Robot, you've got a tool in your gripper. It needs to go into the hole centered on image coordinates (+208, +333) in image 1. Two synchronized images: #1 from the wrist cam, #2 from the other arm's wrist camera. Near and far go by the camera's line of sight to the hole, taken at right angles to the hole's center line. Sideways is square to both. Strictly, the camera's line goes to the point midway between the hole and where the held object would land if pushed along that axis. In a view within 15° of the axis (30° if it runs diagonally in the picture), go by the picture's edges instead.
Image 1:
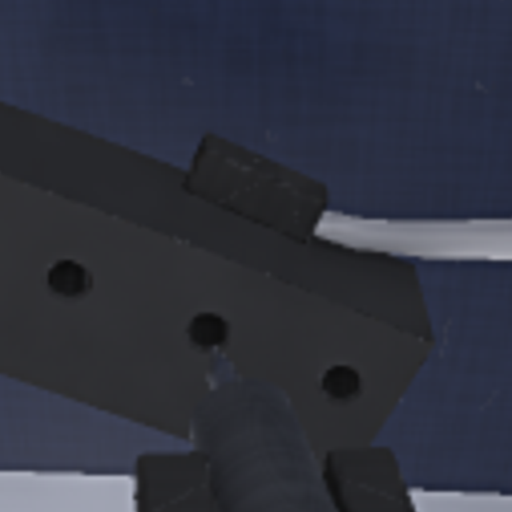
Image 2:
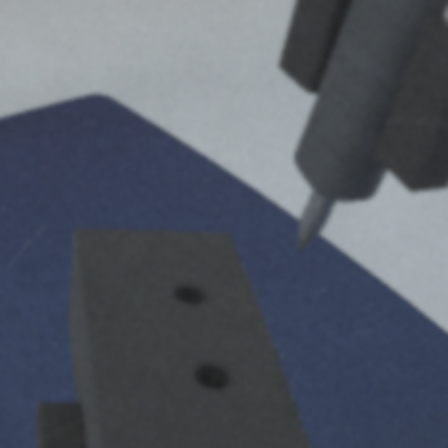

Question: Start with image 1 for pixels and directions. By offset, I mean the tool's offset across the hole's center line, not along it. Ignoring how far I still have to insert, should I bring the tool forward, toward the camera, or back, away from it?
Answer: I should bring it back.
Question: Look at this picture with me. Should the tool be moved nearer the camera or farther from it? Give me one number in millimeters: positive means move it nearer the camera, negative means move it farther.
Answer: -11 mm
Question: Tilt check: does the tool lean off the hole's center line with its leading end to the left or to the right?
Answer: Left
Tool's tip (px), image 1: x=213, y=349
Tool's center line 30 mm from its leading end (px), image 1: x=270, y=501
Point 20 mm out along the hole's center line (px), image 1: x=208, y=415
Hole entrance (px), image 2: x=213, y=374
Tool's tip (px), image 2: x=299, y=250
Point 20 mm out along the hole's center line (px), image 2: x=236, y=270
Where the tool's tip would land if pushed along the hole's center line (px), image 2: x=269, y=358
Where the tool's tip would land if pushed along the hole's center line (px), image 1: x=211, y=264
